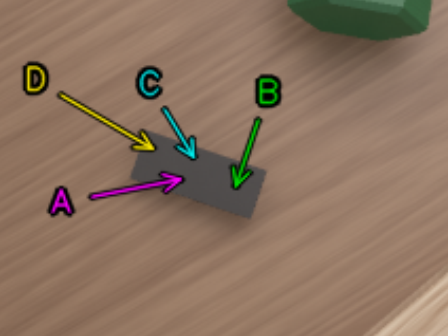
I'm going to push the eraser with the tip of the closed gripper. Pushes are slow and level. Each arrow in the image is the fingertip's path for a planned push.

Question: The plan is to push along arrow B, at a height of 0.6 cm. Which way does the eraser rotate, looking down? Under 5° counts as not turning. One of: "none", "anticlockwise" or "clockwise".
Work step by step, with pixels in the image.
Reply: The push goes from (258, 119) to (236, 185).
In the image, it goes mostly down.
The center of mass is at (199, 175).
The push's line passes right of the center of mass.
Pushing down, right of the center of mass, turns it clockwise.
Answer: clockwise
